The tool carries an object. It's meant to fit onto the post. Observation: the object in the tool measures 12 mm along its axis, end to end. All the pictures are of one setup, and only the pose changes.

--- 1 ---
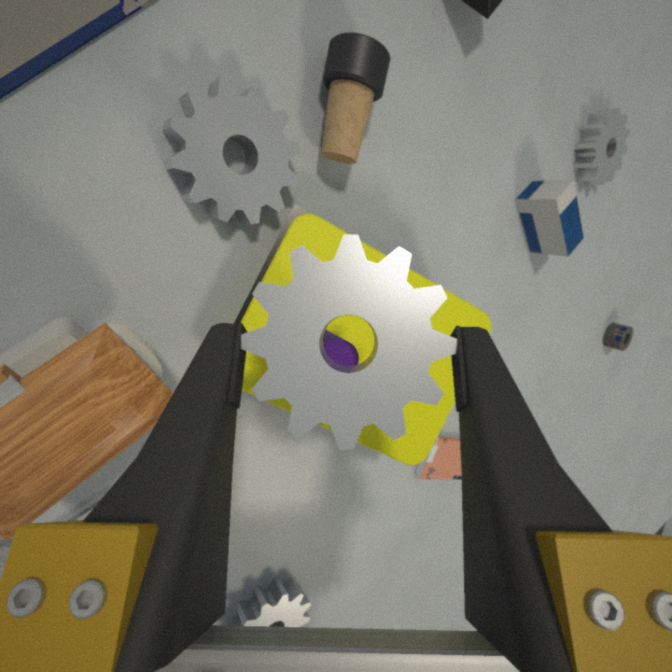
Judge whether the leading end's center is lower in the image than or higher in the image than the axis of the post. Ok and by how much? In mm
5 mm higher

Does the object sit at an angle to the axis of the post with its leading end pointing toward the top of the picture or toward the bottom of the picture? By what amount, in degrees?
2.5 deg down

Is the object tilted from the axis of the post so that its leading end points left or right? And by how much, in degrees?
11.1 deg right

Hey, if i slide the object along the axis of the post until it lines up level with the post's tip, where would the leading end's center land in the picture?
[345, 338]

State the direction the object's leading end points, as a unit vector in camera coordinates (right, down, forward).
[0.01, -0.06, 1.00]

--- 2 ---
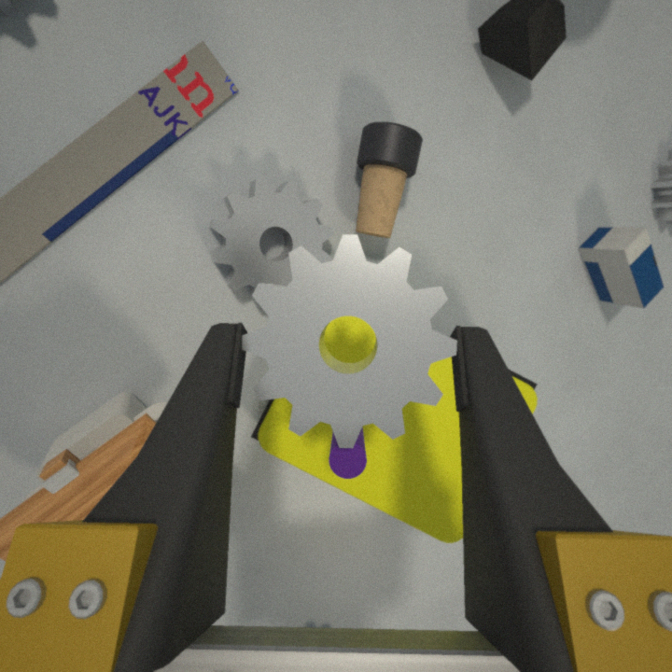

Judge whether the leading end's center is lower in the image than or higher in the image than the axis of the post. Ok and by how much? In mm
32 mm higher

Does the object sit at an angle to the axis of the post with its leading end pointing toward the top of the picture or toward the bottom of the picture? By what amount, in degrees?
4.1 deg up

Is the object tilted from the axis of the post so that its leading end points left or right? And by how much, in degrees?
2.1 deg right

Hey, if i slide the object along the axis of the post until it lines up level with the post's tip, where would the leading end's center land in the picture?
[349, 337]

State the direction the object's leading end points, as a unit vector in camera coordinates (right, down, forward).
[0.05, -0.13, 0.99]

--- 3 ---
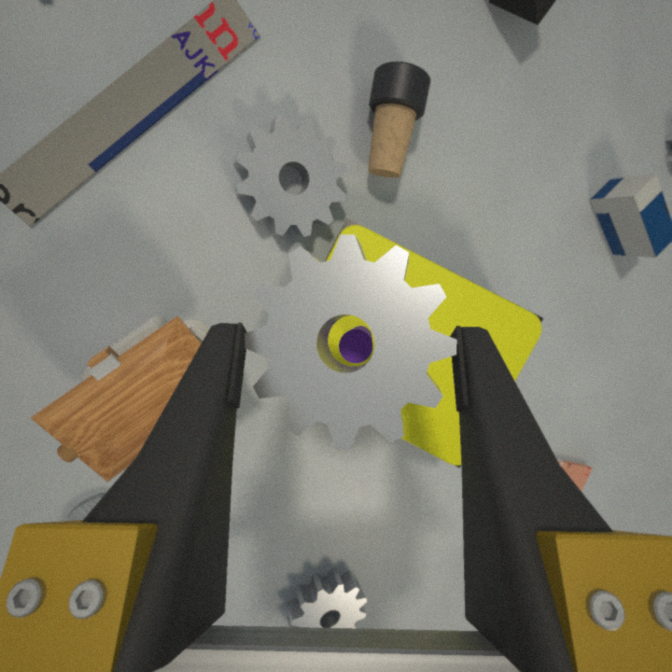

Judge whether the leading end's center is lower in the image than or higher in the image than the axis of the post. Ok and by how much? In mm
3 mm higher

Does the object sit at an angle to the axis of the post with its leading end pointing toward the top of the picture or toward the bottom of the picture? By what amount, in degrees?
0.3 deg down

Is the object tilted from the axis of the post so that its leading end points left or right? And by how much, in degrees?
5.3 deg right

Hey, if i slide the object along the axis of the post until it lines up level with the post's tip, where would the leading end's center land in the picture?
[355, 337]

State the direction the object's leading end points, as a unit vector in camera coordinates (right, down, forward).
[0.16, -0.05, 0.99]

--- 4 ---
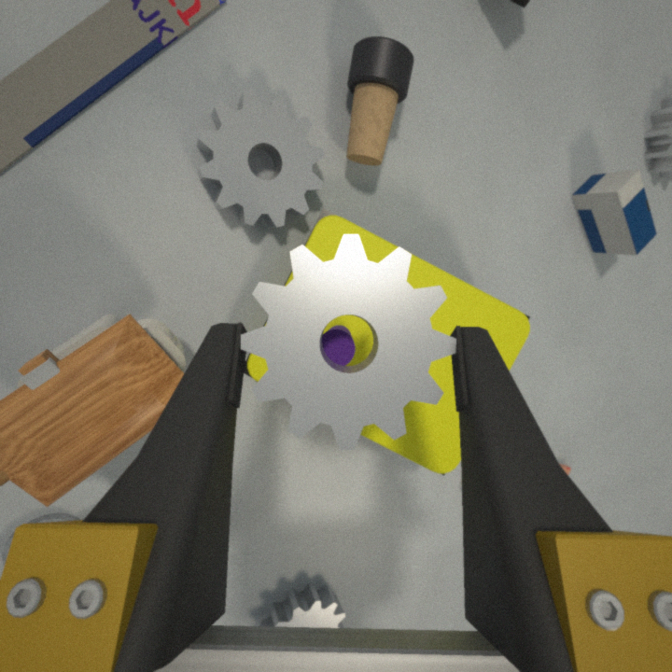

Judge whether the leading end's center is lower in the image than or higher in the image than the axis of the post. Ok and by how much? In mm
2 mm higher

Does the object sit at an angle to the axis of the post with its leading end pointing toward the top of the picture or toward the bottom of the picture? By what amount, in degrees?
0.0 deg

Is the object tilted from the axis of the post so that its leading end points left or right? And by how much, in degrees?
0.9 deg left

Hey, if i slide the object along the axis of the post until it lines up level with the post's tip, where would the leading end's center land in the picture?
[347, 339]

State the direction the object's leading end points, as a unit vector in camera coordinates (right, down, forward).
[-0.01, -0.06, 1.00]

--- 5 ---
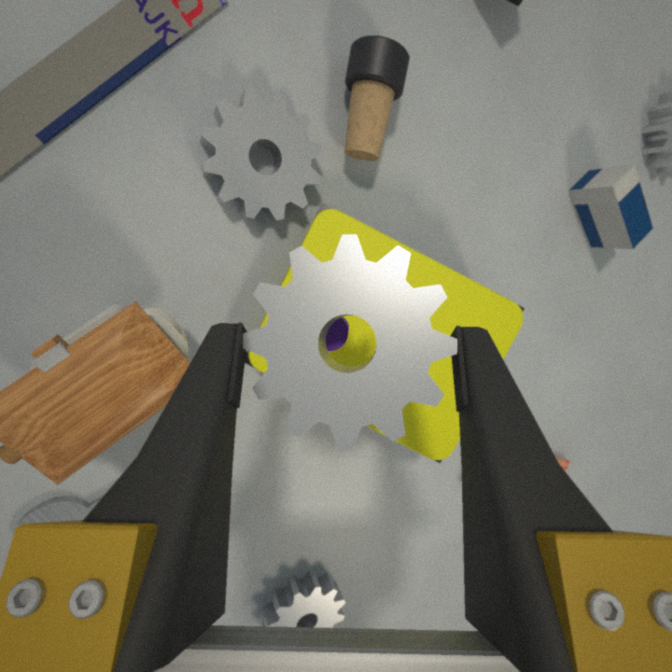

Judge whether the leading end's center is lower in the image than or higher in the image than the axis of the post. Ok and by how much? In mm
2 mm lower

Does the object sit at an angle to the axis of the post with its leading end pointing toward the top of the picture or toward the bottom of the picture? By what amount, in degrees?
0.7 deg down

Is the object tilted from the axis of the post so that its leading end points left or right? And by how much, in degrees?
4.1 deg right

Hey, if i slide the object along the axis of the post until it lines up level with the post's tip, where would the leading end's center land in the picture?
[351, 338]

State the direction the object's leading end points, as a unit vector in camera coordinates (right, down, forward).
[0.09, -0.04, 1.00]

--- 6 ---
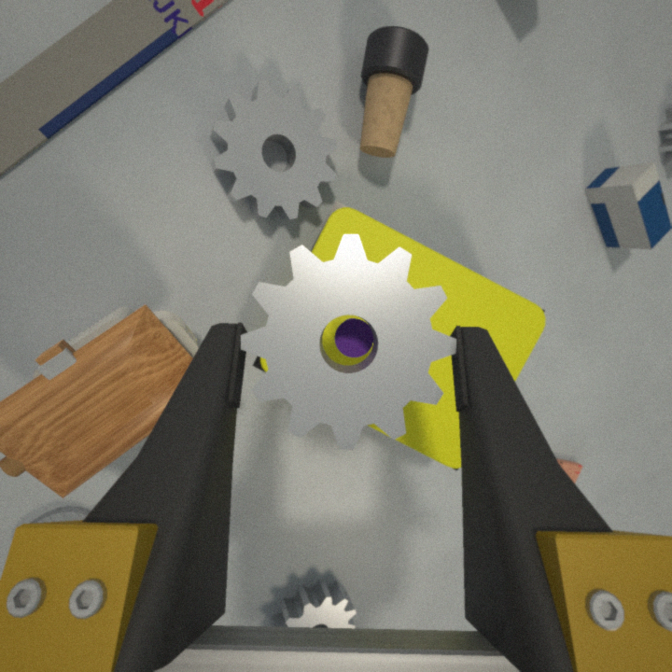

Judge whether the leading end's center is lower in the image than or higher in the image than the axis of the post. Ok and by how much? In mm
0 mm

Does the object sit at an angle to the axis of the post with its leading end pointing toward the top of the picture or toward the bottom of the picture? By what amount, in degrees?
0.8 deg up

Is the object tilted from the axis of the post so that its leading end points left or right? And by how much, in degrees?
1.1 deg left

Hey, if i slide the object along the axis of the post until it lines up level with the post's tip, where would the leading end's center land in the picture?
[347, 339]

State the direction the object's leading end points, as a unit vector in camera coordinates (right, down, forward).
[-0.01, -0.07, 1.00]

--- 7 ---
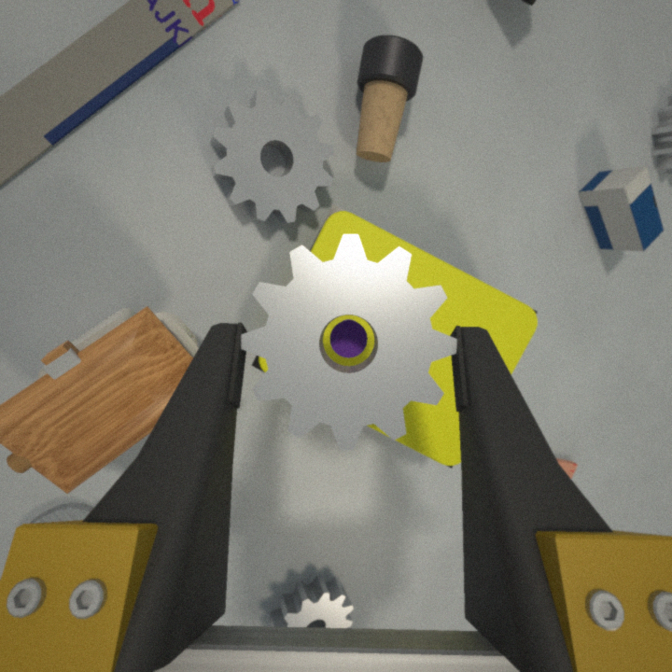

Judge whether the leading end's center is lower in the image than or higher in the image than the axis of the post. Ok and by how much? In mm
0 mm

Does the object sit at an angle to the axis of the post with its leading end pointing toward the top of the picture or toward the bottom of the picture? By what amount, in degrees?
0.0 deg

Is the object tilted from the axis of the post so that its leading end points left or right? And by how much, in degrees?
0.0 deg

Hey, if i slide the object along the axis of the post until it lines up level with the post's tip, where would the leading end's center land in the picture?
[348, 339]

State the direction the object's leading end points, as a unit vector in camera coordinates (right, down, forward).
[0.01, -0.06, 1.00]

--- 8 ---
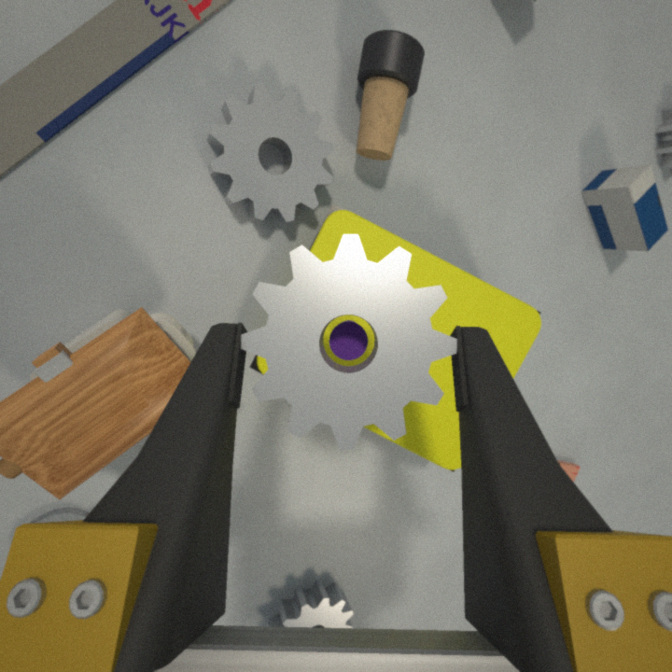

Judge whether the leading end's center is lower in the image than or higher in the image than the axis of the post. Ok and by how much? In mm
0 mm

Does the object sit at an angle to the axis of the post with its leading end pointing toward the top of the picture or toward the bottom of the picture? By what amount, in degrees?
0.0 deg

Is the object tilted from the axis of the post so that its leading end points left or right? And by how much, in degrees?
0.3 deg right

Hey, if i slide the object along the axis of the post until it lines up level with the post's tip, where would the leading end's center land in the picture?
[348, 339]

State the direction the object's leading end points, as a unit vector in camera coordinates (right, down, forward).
[0.02, -0.06, 1.00]
